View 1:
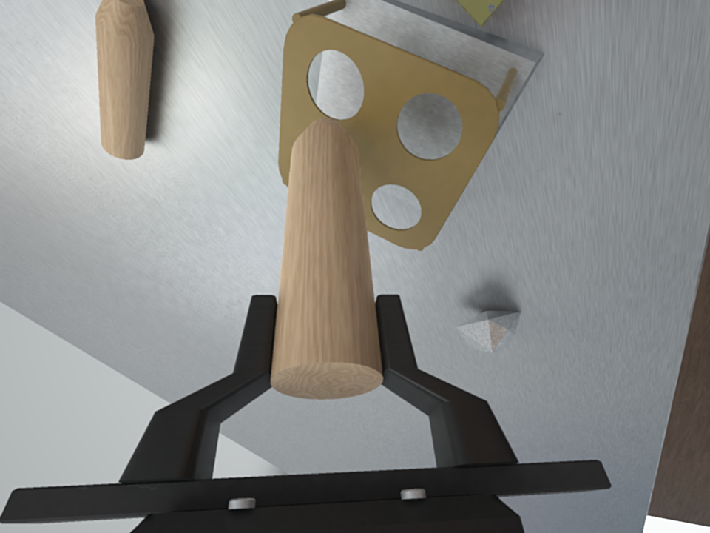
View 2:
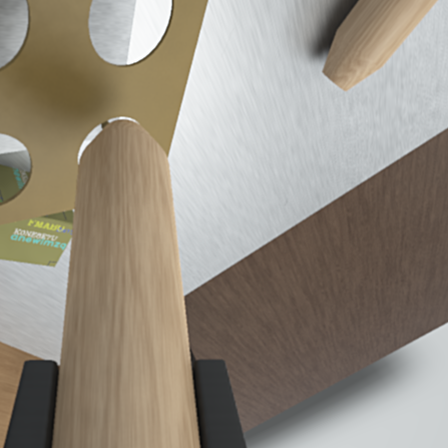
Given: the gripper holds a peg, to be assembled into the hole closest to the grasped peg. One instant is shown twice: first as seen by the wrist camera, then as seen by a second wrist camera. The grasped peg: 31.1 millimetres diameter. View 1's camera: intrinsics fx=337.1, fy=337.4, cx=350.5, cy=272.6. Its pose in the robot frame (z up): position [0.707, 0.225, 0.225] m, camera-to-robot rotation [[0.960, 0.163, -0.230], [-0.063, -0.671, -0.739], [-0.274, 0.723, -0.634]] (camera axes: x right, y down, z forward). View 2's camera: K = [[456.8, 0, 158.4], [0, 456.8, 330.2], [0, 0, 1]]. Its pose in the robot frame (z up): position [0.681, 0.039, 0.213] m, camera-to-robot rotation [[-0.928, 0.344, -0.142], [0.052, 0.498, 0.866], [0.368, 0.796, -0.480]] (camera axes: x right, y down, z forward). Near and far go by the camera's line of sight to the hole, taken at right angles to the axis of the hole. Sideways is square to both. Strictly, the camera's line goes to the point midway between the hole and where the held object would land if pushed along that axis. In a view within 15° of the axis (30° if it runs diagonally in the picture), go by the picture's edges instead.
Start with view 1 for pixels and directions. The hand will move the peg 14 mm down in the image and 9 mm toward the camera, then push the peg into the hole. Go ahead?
Not yet. That move goes the wrong way. Tilt the peg's back end 23° up in the image and 18° away from the camera, pivoting on its tip. Move the peg 14 mm up in the image and 9 mm toward the camera. Then slide it straight in.
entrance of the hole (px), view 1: (334, 87)
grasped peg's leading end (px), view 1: (325, 134)
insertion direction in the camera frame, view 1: [0.42, -0.66, 0.62]
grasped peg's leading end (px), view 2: (124, 142)
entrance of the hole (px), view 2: (112, 153)
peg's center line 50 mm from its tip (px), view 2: (124, 235)
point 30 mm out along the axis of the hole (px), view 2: (149, 200)
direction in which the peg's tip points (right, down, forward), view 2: [-0.05, -0.81, 0.59]
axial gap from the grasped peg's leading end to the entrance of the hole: 15 mm
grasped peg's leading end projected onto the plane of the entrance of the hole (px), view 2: (105, 118)
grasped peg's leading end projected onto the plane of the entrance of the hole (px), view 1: (338, 123)
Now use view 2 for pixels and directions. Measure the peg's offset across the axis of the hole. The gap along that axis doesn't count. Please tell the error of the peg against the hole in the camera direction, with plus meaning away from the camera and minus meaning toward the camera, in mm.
-16 mm
